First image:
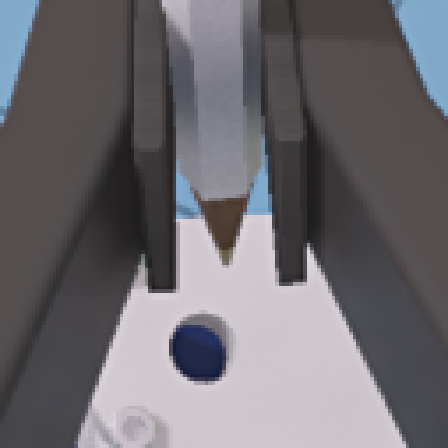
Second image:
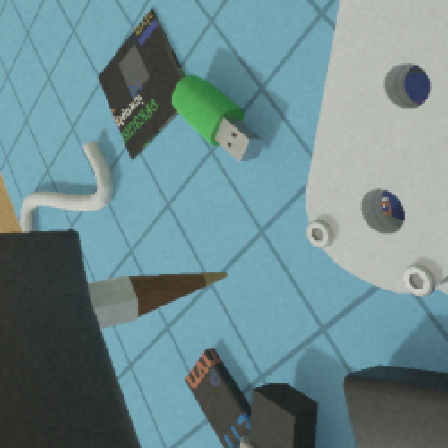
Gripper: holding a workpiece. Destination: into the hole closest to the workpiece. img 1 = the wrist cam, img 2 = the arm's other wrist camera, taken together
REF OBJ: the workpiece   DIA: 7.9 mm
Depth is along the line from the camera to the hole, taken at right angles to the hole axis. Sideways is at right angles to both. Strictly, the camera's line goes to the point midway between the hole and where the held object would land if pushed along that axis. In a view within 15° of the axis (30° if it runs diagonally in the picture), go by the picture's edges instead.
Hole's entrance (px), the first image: (203, 347)
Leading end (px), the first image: (226, 263)
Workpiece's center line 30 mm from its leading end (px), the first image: (216, 90)
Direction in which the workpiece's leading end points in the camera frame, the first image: [0.00, 0.61, 0.79]
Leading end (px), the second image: (226, 274)
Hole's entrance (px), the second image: (382, 211)
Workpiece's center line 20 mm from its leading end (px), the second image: (118, 299)
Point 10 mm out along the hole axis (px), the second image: (353, 217)
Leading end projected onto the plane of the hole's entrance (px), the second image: (372, 237)
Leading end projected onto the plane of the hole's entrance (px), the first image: (157, 343)

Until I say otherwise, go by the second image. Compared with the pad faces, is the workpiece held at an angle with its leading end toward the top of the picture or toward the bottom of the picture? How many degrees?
0.0 degrees

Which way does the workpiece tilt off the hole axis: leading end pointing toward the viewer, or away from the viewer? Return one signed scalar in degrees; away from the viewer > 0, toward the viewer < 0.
-20.2

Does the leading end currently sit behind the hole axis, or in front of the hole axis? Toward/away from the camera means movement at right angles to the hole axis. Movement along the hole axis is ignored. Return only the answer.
Behind

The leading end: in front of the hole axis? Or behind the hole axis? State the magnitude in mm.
Behind, 4 mm
